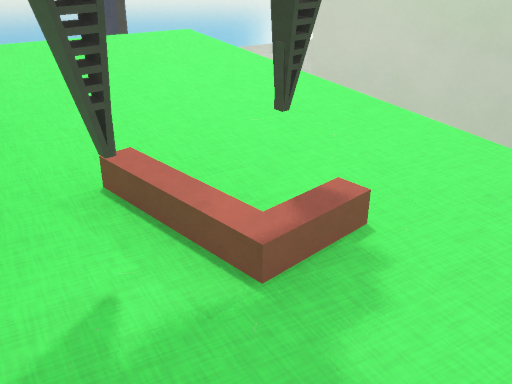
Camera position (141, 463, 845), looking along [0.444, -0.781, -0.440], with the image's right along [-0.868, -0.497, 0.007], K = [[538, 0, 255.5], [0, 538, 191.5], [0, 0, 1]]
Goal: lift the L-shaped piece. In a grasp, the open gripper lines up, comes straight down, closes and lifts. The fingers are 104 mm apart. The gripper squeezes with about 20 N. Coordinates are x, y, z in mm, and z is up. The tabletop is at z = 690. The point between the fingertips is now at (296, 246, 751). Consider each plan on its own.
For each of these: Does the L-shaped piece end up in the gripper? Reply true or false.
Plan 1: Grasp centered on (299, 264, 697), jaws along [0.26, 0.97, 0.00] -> true
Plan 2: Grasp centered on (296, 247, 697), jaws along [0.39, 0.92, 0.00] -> true
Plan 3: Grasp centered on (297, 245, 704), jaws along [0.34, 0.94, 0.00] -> true
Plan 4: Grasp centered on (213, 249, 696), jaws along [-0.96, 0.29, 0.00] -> true
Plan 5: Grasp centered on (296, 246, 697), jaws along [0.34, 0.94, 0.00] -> true
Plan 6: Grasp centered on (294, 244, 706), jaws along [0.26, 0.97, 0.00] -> true
